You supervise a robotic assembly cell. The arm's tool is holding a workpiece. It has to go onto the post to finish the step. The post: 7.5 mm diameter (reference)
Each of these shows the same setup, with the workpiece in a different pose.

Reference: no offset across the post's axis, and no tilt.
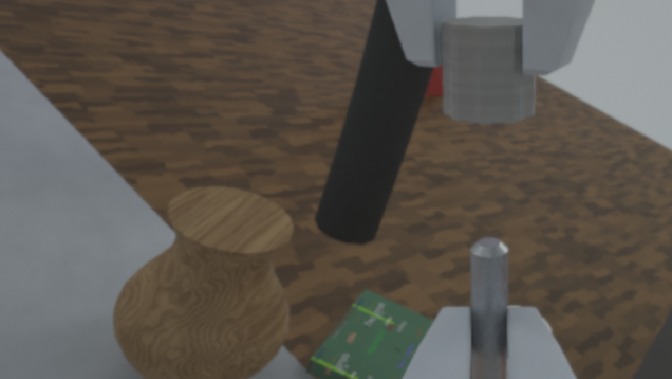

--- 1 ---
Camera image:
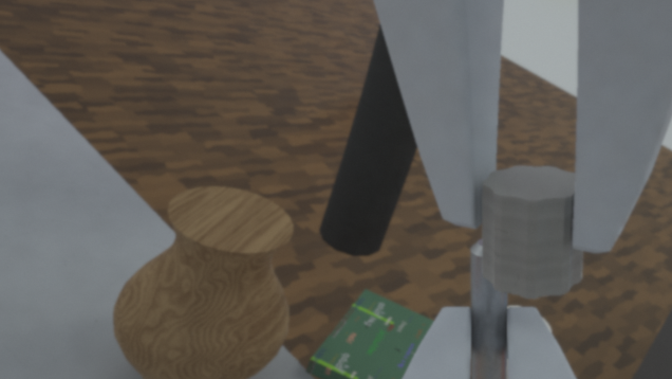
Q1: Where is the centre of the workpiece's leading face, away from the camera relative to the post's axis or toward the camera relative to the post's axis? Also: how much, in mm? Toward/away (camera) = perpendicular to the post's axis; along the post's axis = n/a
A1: Toward, 18 mm

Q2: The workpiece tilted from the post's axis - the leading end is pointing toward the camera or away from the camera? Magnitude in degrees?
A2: 0°
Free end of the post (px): [489, 242]
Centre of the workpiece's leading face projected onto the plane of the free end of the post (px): [531, 286]
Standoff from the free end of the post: 2 mm

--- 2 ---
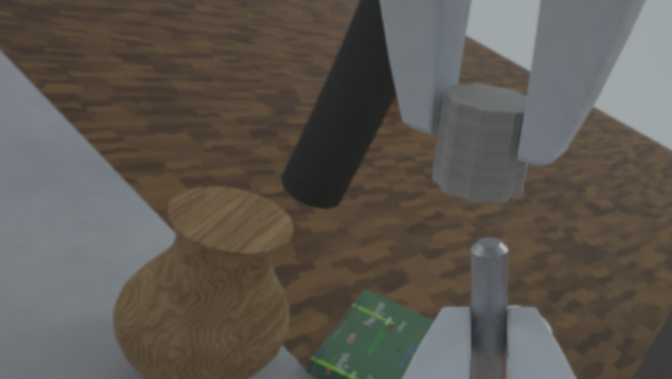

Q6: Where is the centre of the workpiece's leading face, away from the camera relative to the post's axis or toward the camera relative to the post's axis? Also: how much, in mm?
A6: Toward, 4 mm

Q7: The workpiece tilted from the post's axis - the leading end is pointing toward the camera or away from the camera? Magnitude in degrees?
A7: Away, 3°
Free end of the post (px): [489, 242]
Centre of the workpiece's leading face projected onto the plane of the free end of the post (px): [477, 251]
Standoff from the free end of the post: 14 mm

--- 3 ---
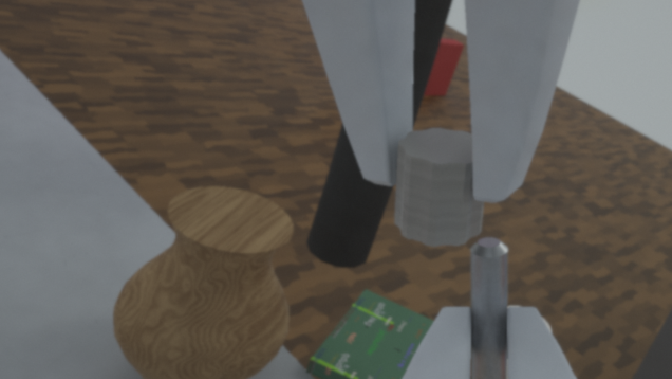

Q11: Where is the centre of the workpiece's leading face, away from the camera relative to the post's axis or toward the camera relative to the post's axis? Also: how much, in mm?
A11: Toward, 1 mm

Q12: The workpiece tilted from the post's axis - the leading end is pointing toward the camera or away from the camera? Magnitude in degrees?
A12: Away, 6°
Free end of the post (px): [489, 242]
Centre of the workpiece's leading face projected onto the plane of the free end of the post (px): [438, 244]
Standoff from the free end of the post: 4 mm

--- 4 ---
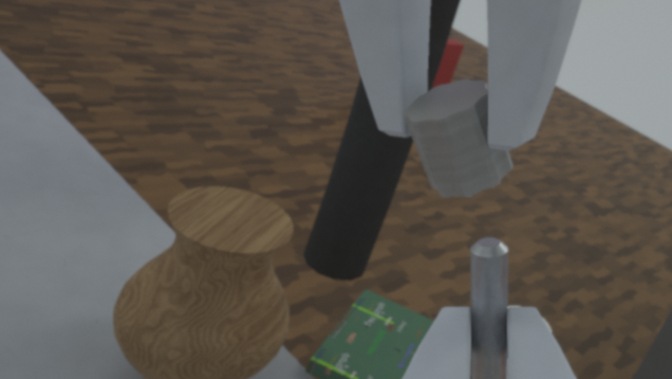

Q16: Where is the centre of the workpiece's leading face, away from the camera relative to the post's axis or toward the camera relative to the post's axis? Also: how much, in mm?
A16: Away, 5 mm

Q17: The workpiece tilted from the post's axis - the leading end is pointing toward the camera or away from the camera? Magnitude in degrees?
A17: Away, 10°
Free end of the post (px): [489, 242]
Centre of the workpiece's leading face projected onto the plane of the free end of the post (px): [473, 232]
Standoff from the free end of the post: 13 mm

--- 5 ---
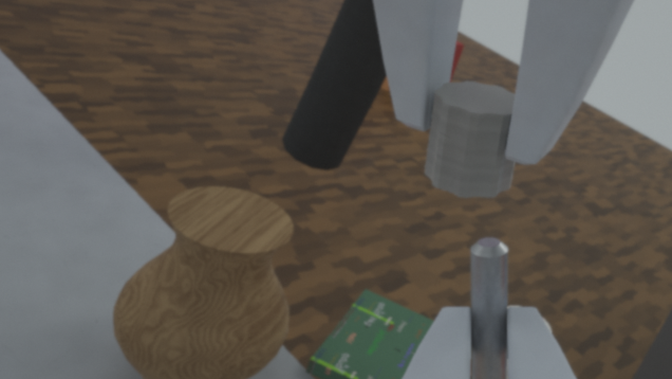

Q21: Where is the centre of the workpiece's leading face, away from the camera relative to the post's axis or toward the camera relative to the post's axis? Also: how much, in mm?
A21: Away, 2 mm

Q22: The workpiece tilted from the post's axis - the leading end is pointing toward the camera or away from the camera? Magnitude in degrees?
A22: Away, 7°
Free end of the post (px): [489, 242]
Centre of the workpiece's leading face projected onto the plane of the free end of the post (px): [468, 238]
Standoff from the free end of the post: 13 mm

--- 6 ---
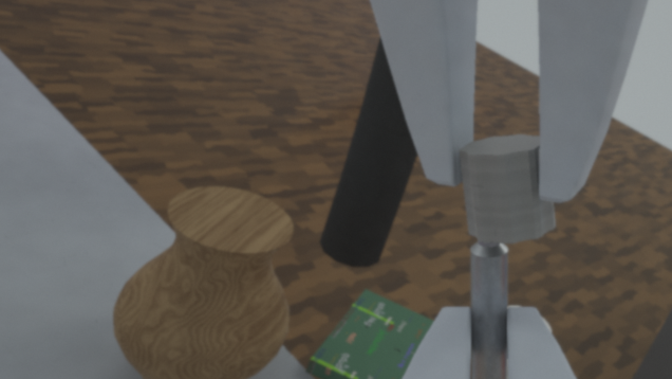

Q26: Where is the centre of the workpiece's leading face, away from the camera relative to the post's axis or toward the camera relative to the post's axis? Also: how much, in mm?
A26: Toward, 1 mm

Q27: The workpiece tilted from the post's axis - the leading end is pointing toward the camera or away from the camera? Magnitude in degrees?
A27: Toward, 5°
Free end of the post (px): [489, 242]
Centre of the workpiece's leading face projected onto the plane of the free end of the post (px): [512, 244]
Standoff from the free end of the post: 3 mm

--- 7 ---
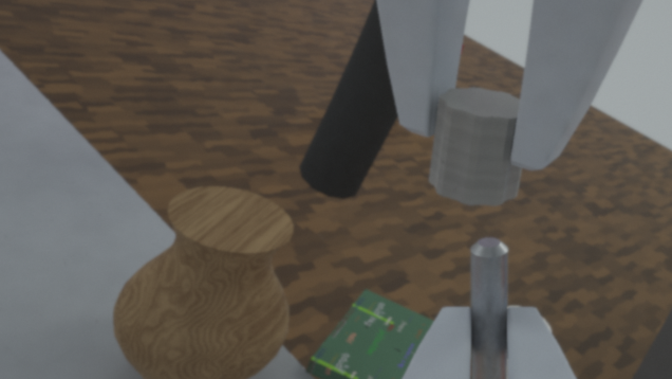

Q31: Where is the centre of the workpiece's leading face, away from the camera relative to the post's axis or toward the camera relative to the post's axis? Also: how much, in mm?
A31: Toward, 2 mm

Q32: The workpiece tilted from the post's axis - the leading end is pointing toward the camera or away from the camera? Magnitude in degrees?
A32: Away, 5°
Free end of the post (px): [489, 242]
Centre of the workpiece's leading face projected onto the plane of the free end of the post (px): [473, 247]
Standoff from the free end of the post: 13 mm
